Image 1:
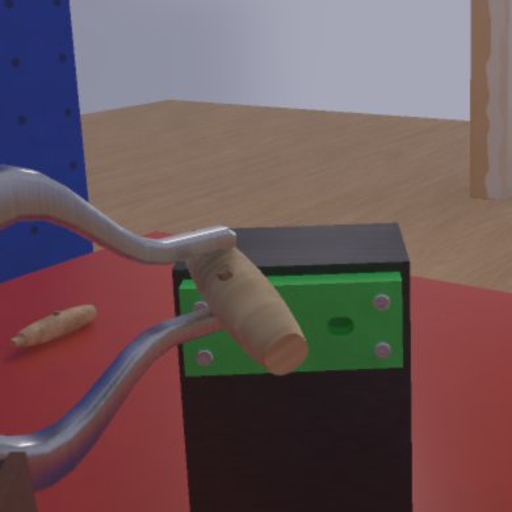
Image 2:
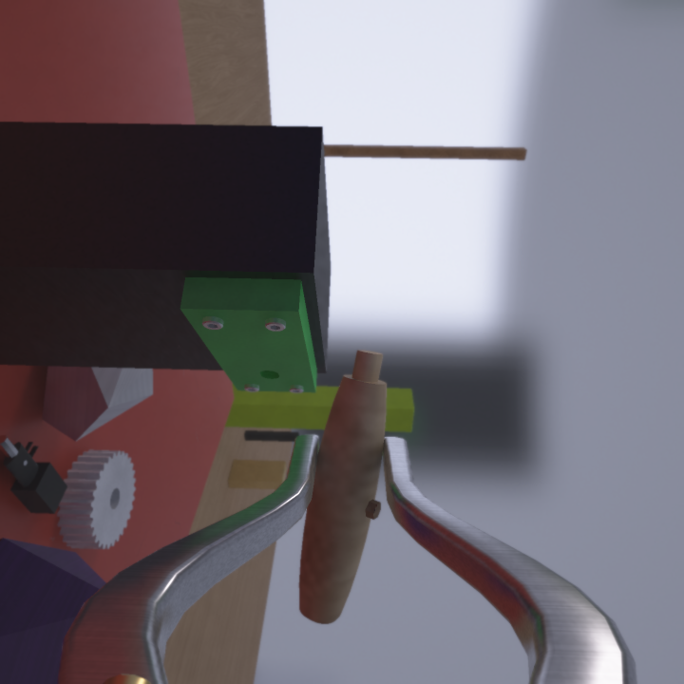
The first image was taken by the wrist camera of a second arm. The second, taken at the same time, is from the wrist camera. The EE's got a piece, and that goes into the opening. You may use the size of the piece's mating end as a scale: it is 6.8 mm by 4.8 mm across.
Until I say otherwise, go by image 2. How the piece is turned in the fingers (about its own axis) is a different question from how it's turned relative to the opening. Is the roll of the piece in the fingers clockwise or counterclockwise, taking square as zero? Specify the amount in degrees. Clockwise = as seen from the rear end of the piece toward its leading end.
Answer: 27 degrees counterclockwise
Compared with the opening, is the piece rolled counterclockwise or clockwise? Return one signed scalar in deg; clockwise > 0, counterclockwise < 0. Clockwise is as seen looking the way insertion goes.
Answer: -25
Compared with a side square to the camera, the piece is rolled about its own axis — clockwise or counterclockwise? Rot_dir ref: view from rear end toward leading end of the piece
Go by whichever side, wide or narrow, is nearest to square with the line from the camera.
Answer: counterclockwise
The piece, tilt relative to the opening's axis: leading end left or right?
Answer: right
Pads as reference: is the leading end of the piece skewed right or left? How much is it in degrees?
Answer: 9 degrees right
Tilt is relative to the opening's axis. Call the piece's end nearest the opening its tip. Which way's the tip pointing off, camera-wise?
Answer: Toward the camera.
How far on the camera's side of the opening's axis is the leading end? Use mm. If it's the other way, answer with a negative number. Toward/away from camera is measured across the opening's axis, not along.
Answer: +37.9
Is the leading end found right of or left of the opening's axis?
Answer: right
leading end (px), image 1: (194, 239)
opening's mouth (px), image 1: (340, 326)
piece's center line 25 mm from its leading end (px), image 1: (229, 283)
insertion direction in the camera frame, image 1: [-0.06, -0.23, 0.97]
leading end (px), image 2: (370, 352)
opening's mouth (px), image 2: (269, 374)
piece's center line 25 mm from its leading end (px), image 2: (348, 466)
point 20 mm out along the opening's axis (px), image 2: (263, 445)
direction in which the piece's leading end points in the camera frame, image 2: [0.19, -0.98, -0.06]
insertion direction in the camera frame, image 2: [0.03, -0.92, 0.38]
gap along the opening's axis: 6.3 mm
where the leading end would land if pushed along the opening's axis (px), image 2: (370, 324)
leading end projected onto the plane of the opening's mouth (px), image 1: (197, 233)
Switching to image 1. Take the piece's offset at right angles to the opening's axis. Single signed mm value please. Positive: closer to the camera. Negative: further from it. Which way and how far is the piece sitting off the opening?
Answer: 18.8
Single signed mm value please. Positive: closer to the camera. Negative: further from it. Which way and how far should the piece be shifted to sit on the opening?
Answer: -18.8
